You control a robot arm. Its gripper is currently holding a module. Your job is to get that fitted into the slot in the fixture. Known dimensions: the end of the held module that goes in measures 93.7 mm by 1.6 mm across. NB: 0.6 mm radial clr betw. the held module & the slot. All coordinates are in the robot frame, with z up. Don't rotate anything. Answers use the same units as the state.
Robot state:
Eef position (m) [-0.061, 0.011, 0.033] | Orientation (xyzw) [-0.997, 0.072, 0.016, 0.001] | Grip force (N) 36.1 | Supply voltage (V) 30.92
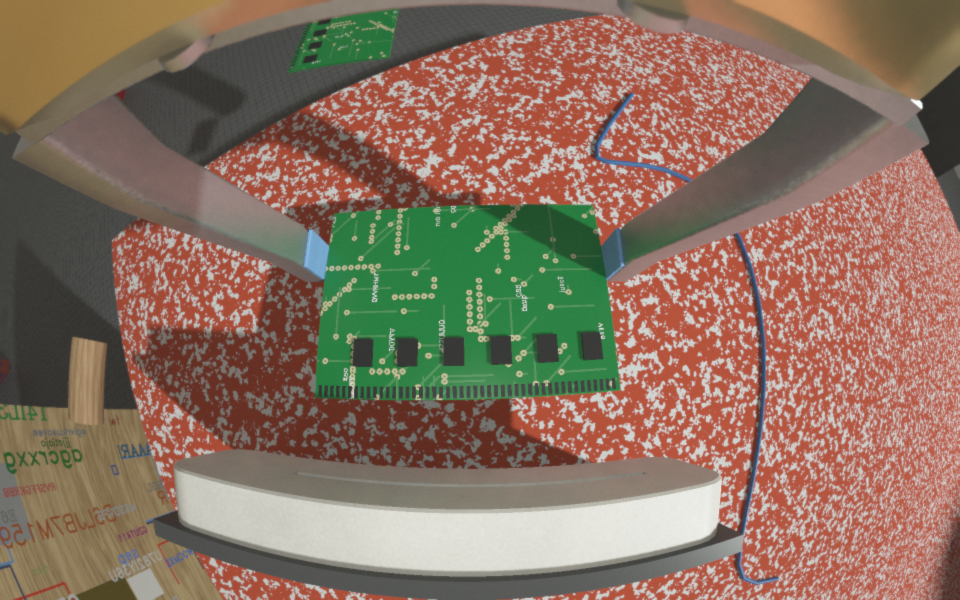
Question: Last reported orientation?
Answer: [-0.997, 0.072, 0.016, 0.001]
